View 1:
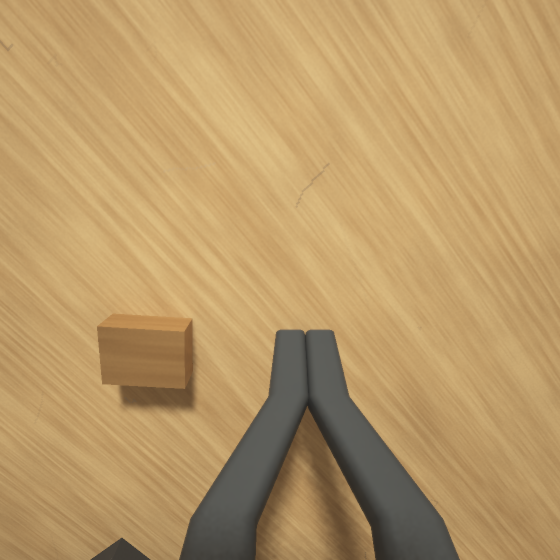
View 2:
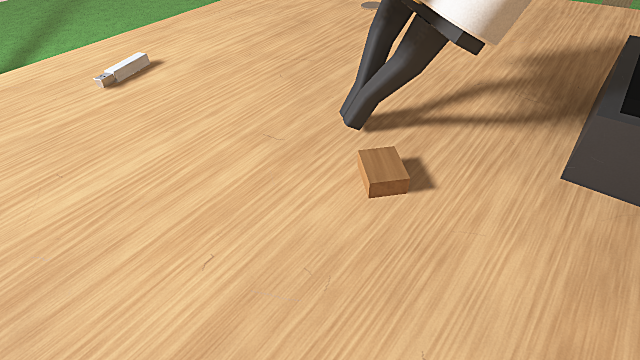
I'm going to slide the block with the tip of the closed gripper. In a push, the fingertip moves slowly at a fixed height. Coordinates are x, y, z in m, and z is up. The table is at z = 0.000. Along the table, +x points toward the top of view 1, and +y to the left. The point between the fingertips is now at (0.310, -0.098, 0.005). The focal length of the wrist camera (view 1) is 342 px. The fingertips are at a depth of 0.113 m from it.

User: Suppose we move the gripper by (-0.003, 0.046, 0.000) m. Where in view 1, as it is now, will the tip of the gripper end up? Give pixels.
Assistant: (166, 349)

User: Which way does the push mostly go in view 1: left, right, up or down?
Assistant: left

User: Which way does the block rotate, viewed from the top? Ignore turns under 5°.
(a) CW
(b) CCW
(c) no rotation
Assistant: c
